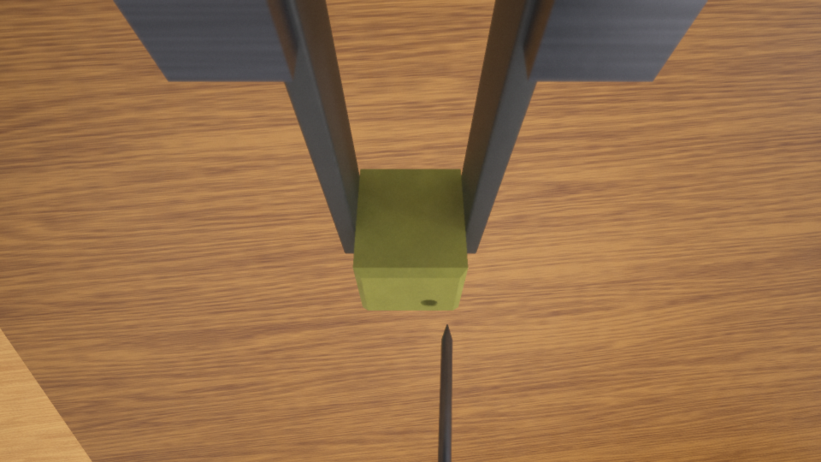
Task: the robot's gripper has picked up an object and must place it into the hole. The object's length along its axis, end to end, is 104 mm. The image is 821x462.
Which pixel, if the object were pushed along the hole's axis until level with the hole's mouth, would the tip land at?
(445, 277)
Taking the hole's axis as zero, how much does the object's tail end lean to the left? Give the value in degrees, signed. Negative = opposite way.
3.5
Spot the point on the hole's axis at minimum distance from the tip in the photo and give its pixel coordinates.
(429, 346)
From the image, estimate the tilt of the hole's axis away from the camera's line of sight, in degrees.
68.0
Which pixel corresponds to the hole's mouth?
(428, 303)
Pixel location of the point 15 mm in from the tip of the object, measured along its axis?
(445, 396)
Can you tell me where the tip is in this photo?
(447, 324)
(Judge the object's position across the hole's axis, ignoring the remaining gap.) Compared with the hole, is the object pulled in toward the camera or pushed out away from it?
Pulled in
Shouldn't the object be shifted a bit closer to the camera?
No
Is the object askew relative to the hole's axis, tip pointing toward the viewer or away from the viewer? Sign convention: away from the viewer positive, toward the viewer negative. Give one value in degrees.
10.9
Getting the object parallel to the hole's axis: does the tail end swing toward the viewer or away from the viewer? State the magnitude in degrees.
10.9 degrees away
